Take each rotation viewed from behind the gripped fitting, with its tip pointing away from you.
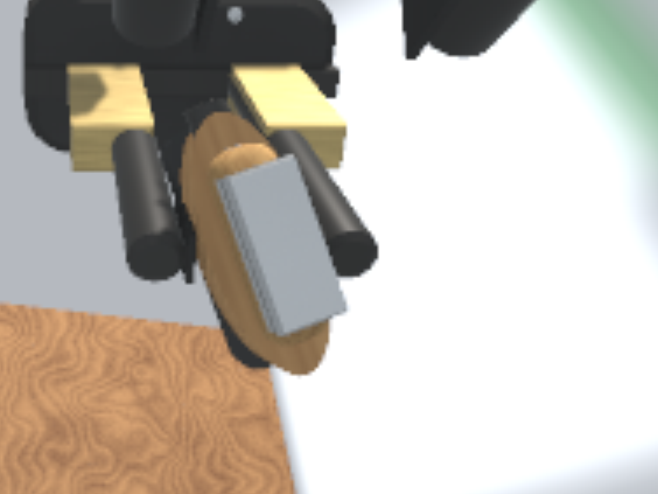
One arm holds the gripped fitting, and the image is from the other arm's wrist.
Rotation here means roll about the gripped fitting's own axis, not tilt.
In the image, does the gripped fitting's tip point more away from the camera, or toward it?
toward

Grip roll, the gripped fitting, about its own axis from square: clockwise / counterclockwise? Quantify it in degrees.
19° clockwise
